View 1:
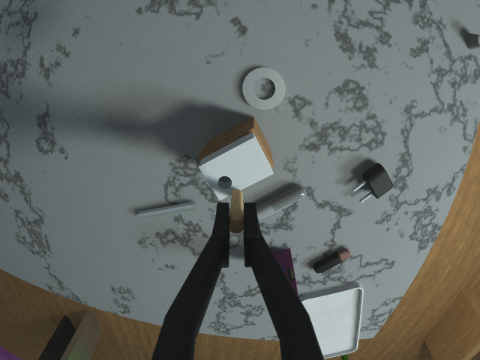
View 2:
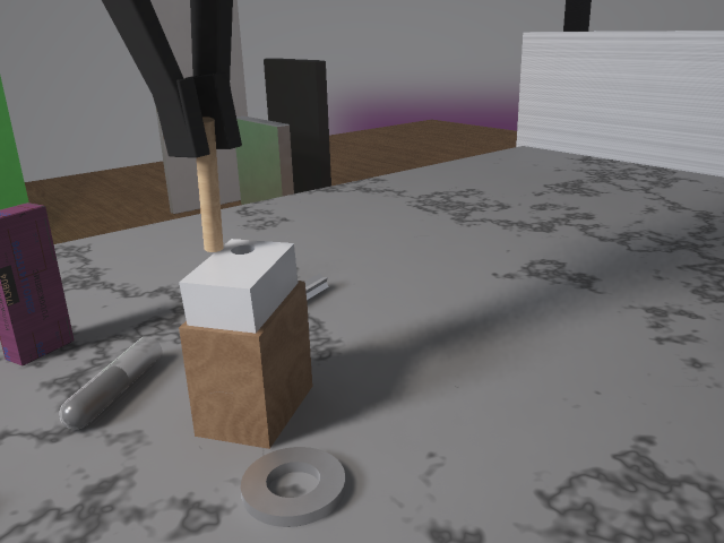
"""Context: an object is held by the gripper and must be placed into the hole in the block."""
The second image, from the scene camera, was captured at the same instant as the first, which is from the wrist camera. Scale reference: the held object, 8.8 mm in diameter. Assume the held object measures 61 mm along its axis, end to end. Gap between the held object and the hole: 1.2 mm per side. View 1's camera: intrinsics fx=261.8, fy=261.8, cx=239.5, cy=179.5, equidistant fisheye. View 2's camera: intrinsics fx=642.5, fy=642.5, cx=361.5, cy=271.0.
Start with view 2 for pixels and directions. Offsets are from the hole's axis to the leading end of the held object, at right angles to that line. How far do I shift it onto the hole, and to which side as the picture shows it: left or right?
13.1 mm to the right
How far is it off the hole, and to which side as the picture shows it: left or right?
13.1 mm to the left
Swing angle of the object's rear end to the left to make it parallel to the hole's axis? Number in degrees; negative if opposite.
4
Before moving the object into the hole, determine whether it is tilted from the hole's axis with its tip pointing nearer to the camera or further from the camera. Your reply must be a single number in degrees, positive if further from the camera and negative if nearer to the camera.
5
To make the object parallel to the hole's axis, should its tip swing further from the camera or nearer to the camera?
Nearer
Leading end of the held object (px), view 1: [237, 194]
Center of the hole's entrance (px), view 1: [224, 182]
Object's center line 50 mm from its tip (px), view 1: [236, 219]
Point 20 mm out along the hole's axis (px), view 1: [223, 193]
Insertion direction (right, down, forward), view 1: [-0.01, -0.37, 0.93]
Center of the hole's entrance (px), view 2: [242, 249]
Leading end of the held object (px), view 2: [213, 247]
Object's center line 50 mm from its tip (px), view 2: [205, 144]
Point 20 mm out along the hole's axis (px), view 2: [237, 209]
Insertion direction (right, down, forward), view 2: [0.05, 0.90, 0.43]
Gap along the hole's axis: 1.7 mm
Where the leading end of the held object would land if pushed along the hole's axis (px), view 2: [214, 251]
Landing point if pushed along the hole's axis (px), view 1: [237, 193]
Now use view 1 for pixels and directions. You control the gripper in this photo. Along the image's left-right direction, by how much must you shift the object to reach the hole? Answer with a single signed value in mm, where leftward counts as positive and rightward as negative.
+10.2 mm
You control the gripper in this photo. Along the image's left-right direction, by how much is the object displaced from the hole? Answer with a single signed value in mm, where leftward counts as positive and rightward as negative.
-10.2 mm
